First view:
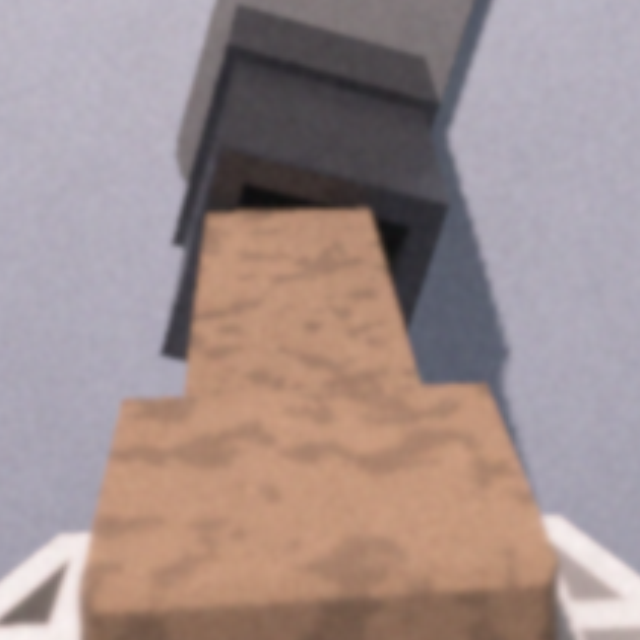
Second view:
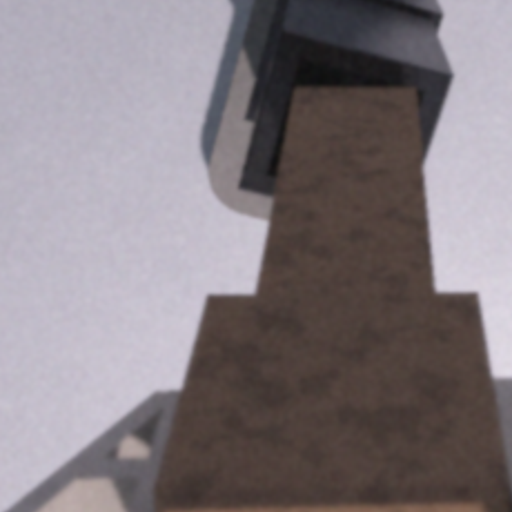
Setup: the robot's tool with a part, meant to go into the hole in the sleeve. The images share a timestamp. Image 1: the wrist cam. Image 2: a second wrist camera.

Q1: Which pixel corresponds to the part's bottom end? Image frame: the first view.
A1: (289, 287)
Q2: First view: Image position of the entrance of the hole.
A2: (304, 282)
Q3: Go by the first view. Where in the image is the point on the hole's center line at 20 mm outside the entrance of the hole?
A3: (303, 351)
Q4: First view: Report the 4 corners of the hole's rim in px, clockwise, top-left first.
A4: (243, 182), (411, 226), (361, 376), (197, 337)
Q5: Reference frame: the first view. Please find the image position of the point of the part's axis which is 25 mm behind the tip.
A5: (294, 359)
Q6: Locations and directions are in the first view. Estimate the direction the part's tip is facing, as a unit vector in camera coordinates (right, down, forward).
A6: [-0.14, -0.20, 0.97]
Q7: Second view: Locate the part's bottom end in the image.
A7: (356, 141)
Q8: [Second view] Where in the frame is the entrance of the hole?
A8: (345, 133)
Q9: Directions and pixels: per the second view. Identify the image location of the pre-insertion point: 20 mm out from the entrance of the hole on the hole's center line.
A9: (346, 176)
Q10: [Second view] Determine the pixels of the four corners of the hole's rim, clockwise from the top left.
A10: (300, 57), (425, 91), (387, 206), (265, 175)
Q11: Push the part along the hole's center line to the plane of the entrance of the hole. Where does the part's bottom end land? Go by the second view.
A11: (355, 136)
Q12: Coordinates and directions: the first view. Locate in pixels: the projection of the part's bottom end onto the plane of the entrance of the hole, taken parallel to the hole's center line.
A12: (289, 278)
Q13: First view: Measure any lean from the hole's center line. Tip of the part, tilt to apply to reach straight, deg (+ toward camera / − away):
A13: 5°
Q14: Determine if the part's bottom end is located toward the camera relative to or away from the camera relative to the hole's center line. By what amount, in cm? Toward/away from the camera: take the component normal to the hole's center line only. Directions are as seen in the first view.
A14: 0.0 cm
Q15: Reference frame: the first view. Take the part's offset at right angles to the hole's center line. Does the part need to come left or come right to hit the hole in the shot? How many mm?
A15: Right, 2 mm
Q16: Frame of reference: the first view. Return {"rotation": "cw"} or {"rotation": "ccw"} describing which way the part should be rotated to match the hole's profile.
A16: {"rotation": "cw"}
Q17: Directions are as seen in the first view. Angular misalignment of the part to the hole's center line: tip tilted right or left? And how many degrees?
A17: 2° left
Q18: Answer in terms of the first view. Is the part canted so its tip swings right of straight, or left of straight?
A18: Left
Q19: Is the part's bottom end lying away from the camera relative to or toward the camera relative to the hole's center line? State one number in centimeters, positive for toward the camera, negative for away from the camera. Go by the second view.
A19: -0.1
